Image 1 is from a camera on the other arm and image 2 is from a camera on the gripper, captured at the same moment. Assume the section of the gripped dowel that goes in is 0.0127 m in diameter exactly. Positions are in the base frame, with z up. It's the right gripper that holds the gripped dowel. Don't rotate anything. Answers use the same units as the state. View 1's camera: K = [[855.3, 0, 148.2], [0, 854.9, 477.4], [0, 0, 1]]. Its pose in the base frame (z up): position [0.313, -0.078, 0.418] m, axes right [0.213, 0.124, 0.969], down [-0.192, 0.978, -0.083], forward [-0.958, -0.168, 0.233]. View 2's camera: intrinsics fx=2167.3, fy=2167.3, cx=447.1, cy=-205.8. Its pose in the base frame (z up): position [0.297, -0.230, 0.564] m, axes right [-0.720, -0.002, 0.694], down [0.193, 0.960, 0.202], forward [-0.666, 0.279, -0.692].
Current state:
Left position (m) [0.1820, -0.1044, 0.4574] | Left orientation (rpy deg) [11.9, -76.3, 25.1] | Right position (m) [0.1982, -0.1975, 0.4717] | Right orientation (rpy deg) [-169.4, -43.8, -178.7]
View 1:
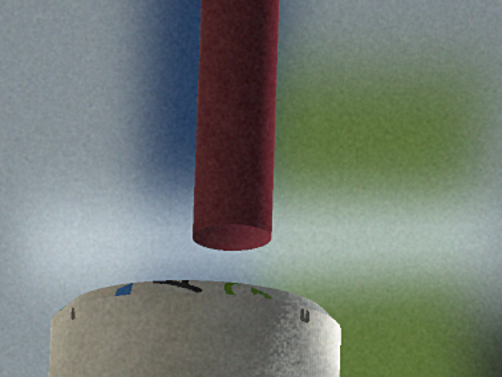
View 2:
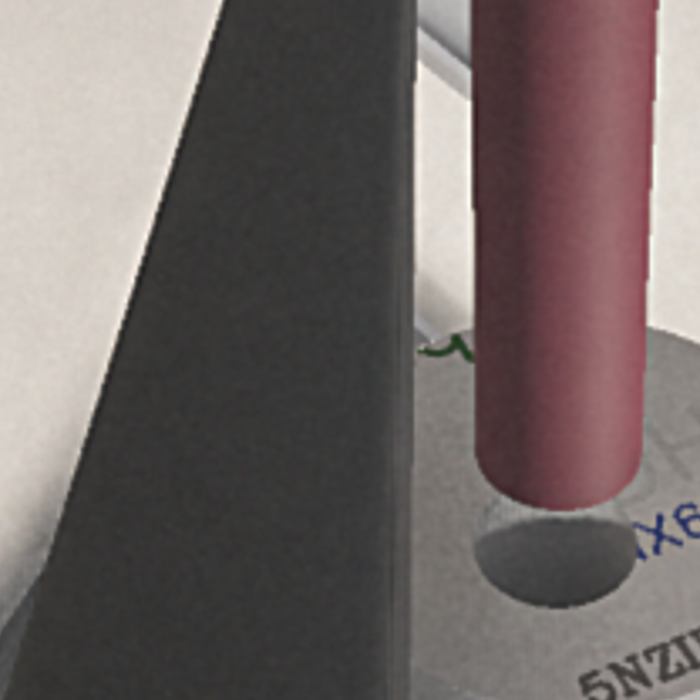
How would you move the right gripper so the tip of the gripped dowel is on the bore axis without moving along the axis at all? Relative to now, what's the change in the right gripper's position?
[-0.0012, -0.0003, -0.0013]
